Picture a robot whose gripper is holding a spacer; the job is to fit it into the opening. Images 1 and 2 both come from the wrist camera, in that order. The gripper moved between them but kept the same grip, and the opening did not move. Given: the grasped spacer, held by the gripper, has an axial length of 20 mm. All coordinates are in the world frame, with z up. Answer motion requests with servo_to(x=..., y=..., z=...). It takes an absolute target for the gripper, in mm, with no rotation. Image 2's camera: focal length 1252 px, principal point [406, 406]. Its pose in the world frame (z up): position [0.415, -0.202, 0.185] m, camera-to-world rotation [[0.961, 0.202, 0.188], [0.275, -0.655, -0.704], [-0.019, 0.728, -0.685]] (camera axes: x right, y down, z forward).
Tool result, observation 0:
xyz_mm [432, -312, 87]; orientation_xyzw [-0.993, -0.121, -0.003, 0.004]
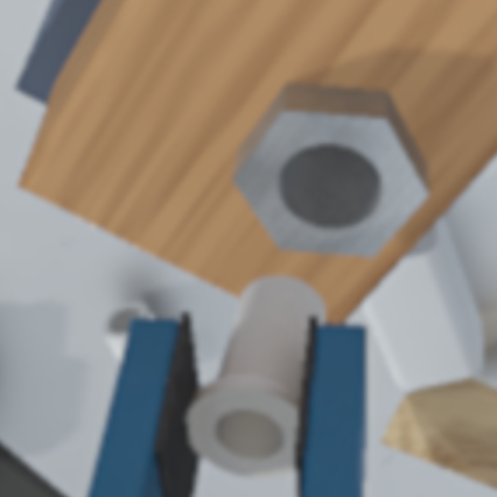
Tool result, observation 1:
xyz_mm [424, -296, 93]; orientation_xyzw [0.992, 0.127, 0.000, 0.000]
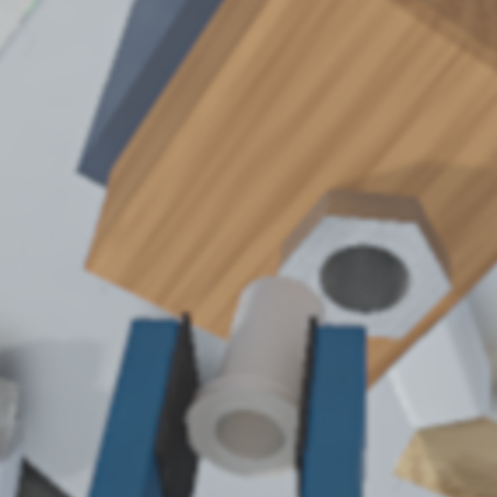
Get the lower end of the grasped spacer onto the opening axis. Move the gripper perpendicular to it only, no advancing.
servo_to(x=433, y=-297, z=93)
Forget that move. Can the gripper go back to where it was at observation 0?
servo_to(x=432, y=-312, z=87)
